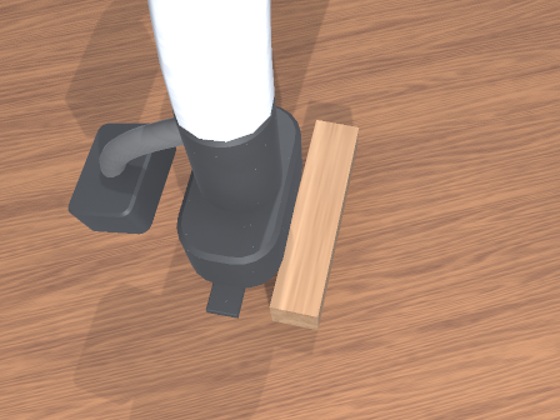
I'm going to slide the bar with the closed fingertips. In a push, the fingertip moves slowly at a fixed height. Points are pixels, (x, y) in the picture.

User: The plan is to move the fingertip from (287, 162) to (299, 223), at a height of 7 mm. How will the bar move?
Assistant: It slides along with almost no turn.
